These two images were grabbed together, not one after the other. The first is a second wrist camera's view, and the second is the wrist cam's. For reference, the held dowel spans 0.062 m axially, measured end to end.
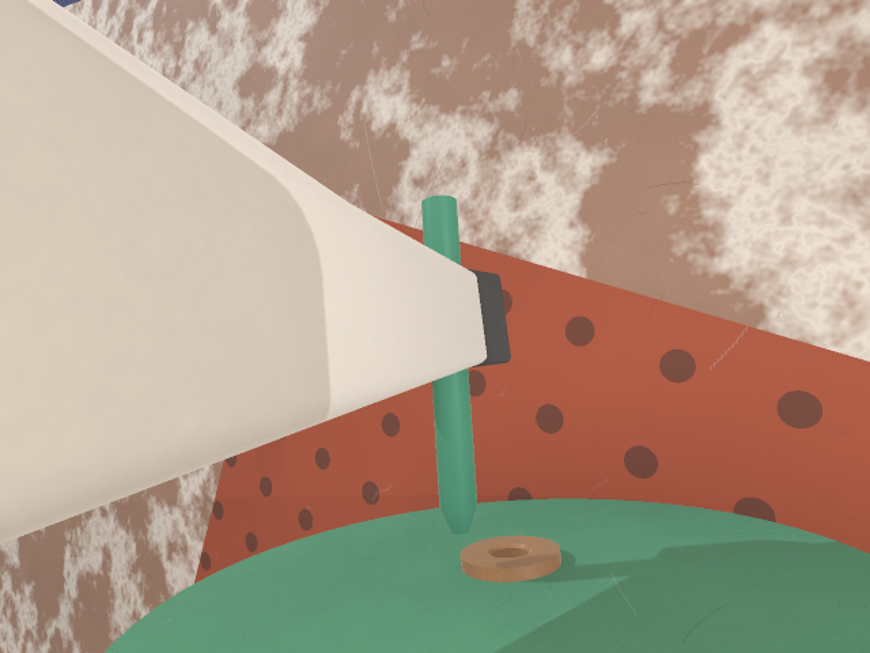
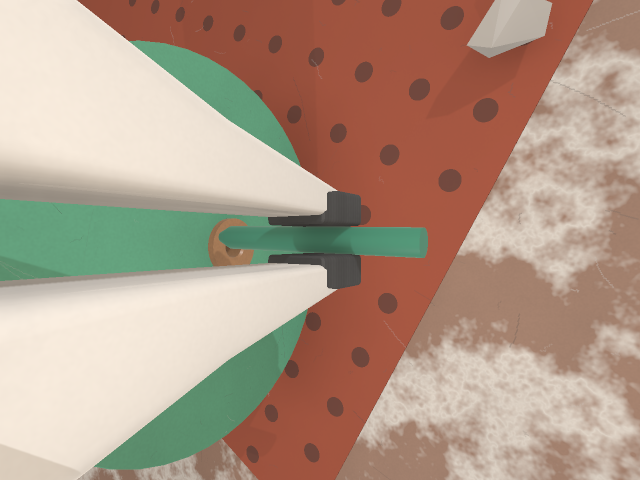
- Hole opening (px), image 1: [509, 550]
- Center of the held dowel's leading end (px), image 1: [460, 531]
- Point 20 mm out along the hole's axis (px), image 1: [497, 444]
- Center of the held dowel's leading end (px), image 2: [222, 236]
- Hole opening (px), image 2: [234, 246]
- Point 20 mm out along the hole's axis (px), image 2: [281, 247]
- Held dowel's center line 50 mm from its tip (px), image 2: [375, 241]
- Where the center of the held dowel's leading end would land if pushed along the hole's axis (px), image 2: [208, 237]
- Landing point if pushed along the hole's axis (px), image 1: [463, 568]
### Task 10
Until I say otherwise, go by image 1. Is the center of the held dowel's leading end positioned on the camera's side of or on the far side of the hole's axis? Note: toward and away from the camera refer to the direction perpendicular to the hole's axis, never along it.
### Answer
Camera's side
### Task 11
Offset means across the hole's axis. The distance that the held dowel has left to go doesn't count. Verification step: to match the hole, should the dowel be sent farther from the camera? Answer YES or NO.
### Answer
YES
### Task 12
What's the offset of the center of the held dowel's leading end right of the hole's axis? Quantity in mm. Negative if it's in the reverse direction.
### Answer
-9
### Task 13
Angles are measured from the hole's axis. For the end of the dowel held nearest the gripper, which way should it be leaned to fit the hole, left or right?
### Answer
left
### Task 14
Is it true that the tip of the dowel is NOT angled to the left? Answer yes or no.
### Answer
no
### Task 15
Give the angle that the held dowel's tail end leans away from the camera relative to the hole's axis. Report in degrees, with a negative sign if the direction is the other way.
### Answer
0.9
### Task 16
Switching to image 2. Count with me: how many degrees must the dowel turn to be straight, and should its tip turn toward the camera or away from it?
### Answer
1.9 degrees, away from the camera.
